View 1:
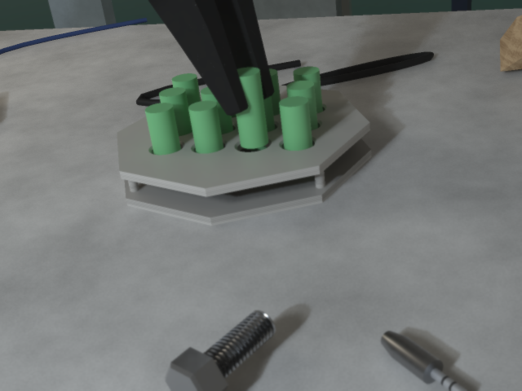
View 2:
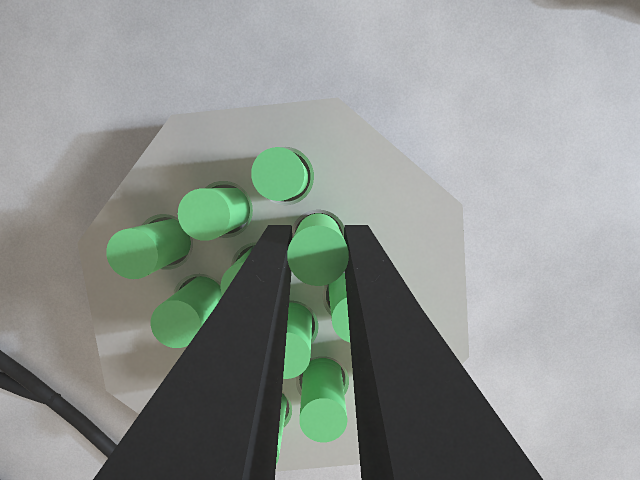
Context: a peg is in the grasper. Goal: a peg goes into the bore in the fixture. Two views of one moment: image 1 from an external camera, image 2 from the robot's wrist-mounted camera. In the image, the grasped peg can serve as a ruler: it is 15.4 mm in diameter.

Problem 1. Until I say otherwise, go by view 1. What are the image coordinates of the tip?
(254, 142)
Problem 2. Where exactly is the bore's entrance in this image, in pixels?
(253, 144)
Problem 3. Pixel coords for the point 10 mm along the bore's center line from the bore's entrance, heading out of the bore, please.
(250, 127)
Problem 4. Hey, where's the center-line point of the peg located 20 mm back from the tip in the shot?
(249, 108)
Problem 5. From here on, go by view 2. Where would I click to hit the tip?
(318, 234)
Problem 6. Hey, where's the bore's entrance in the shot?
(318, 237)
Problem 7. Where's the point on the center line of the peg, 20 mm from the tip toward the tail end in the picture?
(318, 243)
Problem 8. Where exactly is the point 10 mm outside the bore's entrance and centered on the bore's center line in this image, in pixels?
(318, 242)
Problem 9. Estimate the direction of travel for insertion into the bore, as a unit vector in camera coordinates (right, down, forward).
[0.00, -0.14, 0.99]
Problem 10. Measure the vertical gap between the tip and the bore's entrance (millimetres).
1
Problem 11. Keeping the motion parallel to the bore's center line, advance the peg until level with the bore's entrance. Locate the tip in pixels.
(318, 234)
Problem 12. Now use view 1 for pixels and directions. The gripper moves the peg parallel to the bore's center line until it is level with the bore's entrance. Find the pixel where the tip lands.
(254, 144)
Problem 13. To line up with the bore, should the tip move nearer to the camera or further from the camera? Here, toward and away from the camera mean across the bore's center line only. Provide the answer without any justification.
further
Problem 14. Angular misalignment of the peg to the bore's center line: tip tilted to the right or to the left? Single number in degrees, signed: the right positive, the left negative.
0
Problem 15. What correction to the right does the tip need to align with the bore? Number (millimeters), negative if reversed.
-1
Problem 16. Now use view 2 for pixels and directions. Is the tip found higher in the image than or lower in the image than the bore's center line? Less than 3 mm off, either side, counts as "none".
none
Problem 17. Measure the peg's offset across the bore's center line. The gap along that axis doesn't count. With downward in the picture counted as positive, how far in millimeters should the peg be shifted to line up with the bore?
+1 mm
